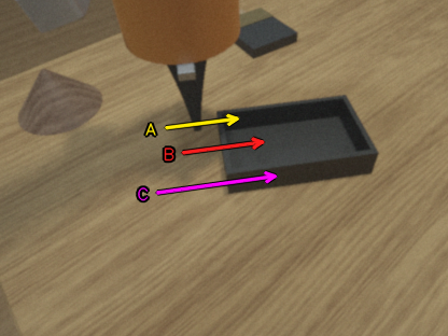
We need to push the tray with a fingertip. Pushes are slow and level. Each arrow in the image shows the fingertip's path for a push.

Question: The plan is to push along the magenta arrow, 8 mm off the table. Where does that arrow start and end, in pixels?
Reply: From [157, 192] to [274, 176]

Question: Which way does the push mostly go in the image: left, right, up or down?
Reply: right

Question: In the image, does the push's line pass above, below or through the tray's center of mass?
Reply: Below it

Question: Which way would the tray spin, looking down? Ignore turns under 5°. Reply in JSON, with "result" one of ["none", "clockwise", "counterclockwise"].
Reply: {"result": "counterclockwise"}
